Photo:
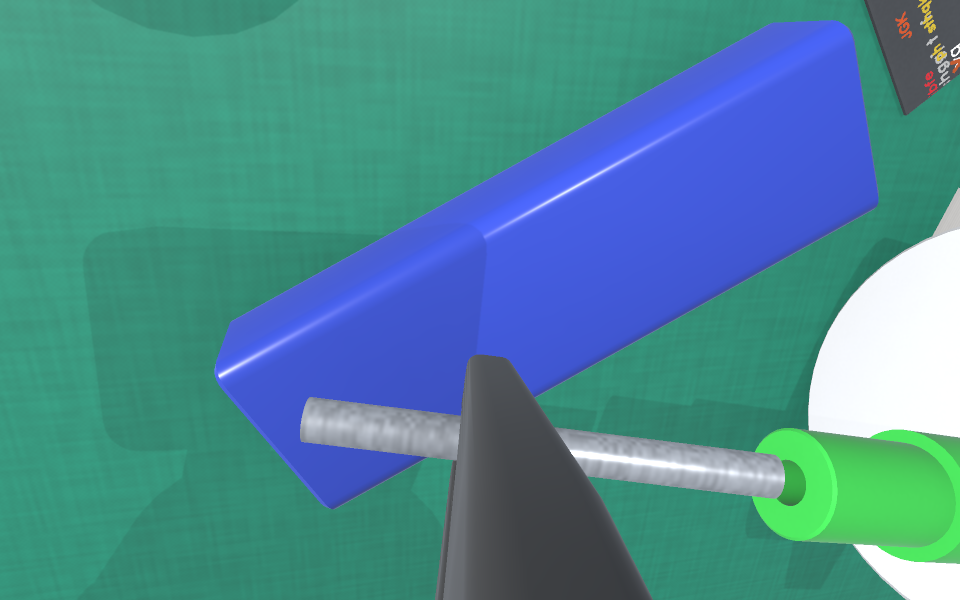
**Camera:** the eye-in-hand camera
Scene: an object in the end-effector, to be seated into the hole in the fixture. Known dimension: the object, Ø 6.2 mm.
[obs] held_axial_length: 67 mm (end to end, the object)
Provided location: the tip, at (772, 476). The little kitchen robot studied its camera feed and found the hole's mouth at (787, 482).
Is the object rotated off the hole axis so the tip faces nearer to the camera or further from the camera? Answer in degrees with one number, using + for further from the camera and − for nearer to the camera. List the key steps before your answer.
If it were straight, the object would be seen about 45° from end-on
It's seen about 60° from end-on
Its tail end leans 60 - 45 = 15° further from the camera, so its tip points nearer to the camera
Answer: -15
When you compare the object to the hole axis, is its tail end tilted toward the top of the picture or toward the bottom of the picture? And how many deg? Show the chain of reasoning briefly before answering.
Tip at (772, 476)
50 mm back along its center line: (429, 434)
If it were straight, that would be at (442, 444)
The difference has a component of 9.7 px toward the top of the picture
At about 7.89 px/mm, that's 9.7 / 7.89 = 1.2 mm
Its tail end leans asin(1.2 / 50) = 1° that way, so its tip points toward the bottom of the picture
Answer: up, 1°
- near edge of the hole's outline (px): (806, 484)
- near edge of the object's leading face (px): (784, 477)
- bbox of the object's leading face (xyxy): [761, 454, 784, 498]
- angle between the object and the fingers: 90°
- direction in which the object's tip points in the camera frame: [0.99, 0.13, 0.05]
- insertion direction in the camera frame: [0.94, 0.17, 0.30]
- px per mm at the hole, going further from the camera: 5.6
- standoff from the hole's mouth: 2.4 mm
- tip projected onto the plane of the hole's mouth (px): (785, 477)
